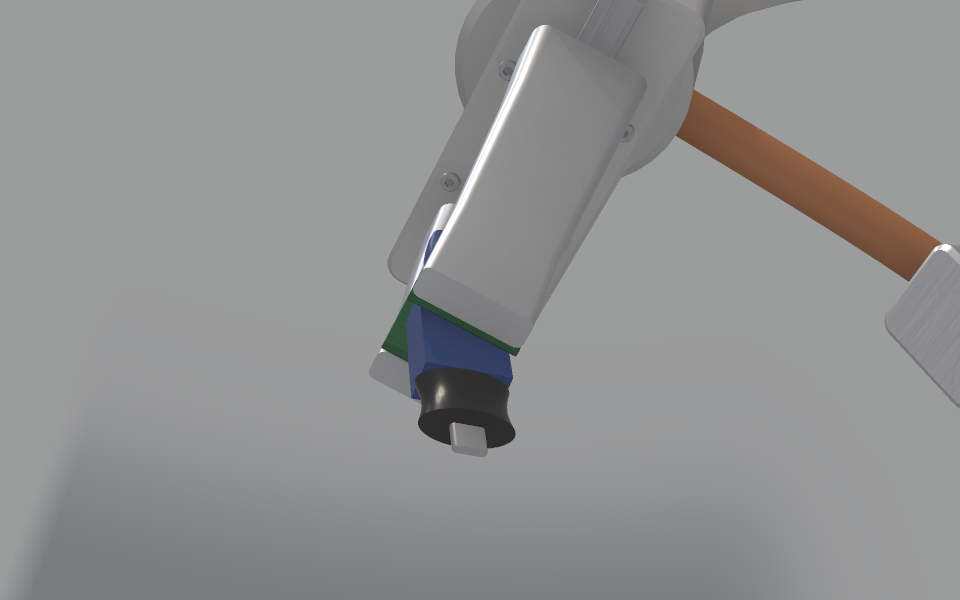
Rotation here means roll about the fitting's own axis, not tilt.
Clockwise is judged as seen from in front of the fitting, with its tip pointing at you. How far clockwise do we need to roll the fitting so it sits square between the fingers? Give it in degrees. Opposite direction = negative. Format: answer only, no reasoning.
7.1
